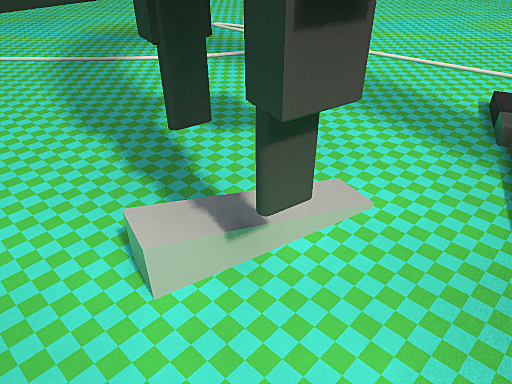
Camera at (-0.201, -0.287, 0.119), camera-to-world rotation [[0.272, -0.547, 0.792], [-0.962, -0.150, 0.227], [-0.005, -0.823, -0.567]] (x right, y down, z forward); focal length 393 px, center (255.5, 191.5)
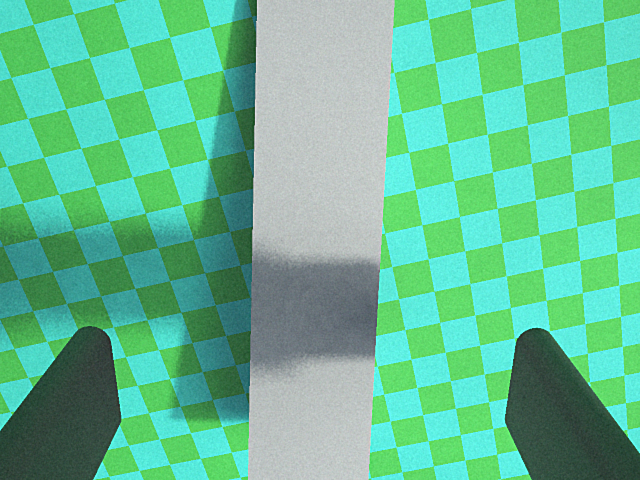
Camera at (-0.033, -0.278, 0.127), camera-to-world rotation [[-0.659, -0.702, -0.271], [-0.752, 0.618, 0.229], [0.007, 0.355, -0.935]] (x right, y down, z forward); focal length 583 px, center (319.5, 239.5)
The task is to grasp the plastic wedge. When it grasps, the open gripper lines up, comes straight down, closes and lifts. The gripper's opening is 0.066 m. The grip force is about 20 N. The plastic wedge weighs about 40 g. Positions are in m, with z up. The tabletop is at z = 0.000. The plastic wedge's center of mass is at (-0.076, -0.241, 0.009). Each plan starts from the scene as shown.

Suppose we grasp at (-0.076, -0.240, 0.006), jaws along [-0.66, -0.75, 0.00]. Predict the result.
It's held firmly, and lifts cleanly.

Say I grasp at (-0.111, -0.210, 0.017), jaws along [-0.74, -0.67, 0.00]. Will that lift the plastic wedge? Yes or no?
Yes

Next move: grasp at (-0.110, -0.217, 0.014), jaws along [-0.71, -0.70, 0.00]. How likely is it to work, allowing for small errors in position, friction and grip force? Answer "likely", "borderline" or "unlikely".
likely

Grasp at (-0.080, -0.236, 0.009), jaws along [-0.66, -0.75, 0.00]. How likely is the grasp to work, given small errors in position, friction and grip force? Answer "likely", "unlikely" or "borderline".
likely

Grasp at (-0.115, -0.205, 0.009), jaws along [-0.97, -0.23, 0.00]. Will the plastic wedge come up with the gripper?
No

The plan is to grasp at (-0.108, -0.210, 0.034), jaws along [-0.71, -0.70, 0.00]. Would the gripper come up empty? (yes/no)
yes

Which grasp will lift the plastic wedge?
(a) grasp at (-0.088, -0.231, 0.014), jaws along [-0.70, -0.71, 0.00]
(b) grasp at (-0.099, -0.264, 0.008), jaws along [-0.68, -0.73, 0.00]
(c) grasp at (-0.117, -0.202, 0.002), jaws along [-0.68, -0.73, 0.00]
(a)

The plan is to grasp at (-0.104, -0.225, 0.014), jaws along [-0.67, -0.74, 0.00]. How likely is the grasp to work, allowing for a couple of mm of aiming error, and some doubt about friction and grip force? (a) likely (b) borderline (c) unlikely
a
